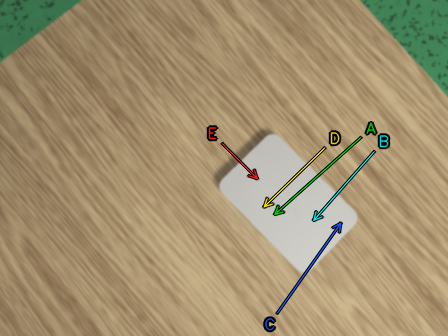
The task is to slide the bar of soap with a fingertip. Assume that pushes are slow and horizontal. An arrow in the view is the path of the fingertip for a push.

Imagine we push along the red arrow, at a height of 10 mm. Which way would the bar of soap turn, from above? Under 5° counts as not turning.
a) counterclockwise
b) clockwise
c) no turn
c
